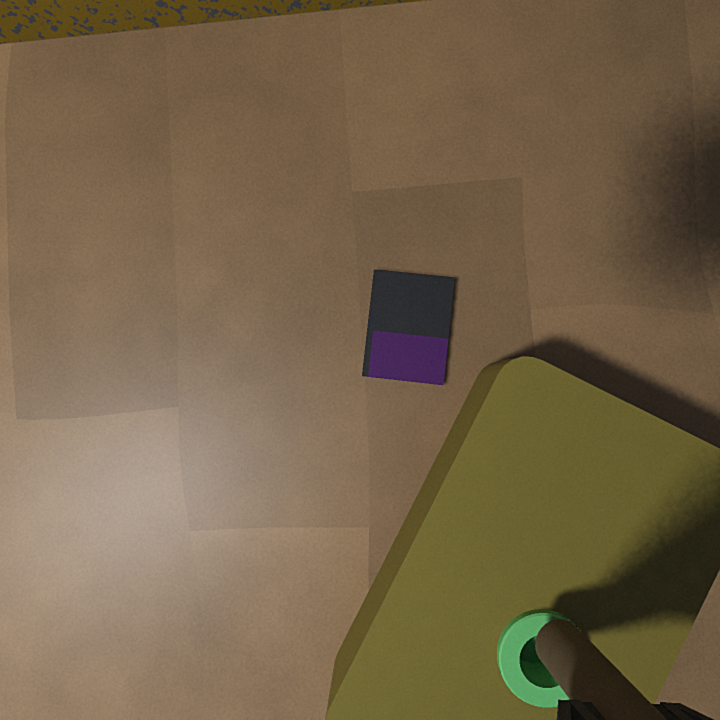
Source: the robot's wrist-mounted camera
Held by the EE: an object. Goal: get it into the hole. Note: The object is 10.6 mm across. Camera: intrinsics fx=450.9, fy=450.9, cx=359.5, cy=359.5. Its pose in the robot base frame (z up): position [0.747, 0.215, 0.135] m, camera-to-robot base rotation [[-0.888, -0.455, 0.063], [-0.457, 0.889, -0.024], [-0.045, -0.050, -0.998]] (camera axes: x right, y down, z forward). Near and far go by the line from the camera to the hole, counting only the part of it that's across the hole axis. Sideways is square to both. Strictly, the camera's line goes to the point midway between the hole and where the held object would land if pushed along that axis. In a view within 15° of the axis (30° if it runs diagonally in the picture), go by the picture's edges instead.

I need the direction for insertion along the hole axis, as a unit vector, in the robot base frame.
[0.00, 0.00, -1.00]
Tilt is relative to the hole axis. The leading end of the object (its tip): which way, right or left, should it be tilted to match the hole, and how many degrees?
Right, 5°
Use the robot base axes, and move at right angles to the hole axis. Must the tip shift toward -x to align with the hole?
Yes
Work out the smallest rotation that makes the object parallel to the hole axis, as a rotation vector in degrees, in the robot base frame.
[-2, 7, 0]
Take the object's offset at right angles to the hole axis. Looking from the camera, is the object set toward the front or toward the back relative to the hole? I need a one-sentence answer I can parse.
It is set toward the front.
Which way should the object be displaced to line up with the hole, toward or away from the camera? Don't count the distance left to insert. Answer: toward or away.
away
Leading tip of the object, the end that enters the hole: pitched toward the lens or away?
Toward the lens
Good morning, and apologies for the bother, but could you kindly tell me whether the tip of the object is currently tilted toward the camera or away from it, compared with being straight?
Toward
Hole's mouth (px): [545, 661]
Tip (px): [558, 643]
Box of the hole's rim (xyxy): [519, 634, 572, 687]
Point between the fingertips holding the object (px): [618, 719]
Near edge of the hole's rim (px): [531, 638]
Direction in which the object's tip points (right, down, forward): [-0.08, 0.02, 1.00]
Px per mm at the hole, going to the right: 4.3
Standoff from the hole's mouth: 7 mm
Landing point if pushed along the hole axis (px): [546, 626]
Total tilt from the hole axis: 7°
